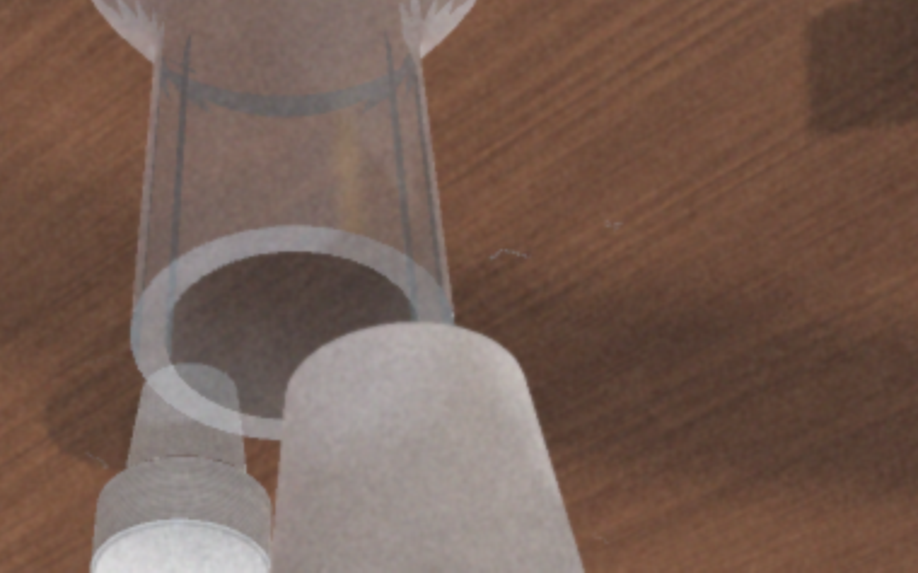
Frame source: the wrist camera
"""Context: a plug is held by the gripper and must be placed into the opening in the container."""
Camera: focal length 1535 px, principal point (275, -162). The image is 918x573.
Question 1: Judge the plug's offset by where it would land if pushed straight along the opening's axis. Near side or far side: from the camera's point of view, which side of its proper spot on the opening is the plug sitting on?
Near side
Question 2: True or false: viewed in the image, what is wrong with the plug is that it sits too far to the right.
True
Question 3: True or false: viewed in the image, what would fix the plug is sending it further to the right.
False
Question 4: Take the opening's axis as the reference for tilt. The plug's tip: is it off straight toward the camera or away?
Toward, by 3°.
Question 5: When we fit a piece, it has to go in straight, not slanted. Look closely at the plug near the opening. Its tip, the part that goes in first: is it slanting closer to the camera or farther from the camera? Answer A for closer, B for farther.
A
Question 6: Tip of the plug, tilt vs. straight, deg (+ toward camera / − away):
3°
